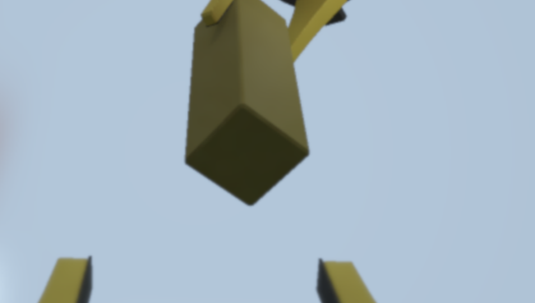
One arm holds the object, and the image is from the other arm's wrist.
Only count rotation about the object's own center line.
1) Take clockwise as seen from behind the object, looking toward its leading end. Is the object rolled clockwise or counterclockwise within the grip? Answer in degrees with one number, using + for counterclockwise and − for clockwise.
-19
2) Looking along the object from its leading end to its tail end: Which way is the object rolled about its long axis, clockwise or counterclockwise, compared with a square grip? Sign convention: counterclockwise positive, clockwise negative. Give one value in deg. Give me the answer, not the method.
19
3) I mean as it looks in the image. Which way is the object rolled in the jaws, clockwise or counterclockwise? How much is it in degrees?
19 degrees counterclockwise
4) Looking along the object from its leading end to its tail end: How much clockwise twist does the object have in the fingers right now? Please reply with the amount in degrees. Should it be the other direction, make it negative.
-19
